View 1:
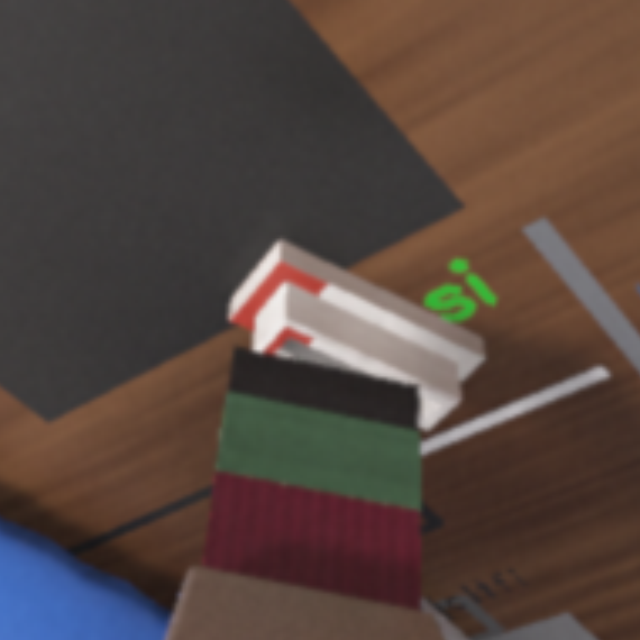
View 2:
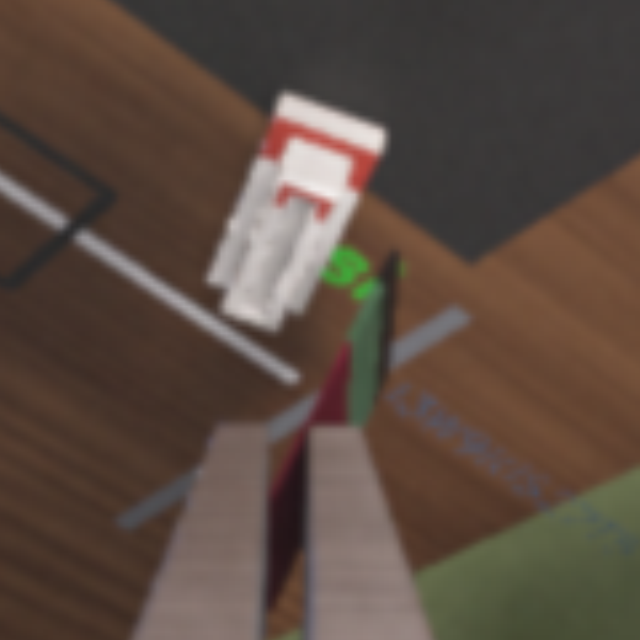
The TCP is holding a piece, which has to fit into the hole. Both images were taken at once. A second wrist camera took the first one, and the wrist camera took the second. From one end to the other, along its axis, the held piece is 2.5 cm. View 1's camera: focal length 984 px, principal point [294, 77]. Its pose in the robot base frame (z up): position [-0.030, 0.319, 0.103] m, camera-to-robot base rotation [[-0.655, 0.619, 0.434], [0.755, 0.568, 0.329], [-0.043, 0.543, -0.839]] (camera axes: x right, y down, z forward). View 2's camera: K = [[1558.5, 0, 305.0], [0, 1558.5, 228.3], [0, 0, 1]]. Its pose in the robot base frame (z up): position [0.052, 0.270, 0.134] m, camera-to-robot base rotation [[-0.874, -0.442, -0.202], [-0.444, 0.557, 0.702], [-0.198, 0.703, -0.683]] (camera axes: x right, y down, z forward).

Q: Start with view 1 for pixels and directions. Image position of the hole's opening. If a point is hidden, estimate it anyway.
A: [358, 379]
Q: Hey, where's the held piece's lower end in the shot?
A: [326, 368]
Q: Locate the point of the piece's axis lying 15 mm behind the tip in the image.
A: [313, 563]
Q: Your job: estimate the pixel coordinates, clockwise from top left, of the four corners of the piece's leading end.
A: [234, 345], [419, 384], [416, 389], [232, 350]
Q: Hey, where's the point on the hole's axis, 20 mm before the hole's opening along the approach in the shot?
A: [362, 583]
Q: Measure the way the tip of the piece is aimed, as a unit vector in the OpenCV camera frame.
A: [0.08, -0.69, 0.72]
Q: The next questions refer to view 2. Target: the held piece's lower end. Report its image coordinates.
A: [390, 313]
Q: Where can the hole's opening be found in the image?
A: [277, 259]
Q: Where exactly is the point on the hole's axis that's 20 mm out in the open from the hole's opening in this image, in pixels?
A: [226, 433]
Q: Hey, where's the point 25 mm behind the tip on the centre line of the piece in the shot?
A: [270, 555]
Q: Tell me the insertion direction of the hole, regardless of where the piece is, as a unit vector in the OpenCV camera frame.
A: [0.20, -0.70, 0.68]
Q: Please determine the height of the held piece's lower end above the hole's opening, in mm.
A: 9.8 mm
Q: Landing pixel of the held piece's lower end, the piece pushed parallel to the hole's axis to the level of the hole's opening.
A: [408, 230]
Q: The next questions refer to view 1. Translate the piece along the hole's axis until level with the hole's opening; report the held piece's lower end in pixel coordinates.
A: [328, 280]
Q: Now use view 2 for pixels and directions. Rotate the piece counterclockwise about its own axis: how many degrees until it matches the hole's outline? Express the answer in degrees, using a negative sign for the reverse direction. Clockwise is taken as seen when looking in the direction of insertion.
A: -16
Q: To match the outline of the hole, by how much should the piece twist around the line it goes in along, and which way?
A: Clockwise, 16°.
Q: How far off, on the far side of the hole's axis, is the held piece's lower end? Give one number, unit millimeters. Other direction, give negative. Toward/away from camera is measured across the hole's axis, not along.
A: -7.9
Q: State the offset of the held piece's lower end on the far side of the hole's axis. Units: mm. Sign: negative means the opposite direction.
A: -7.9
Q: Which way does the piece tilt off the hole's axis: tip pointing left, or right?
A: Right
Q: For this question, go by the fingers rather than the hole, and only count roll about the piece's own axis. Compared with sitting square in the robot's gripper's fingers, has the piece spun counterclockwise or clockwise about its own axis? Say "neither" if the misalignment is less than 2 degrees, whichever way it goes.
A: neither
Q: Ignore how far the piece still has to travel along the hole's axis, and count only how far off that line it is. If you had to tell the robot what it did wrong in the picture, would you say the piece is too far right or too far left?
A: I'd say it's too far right.
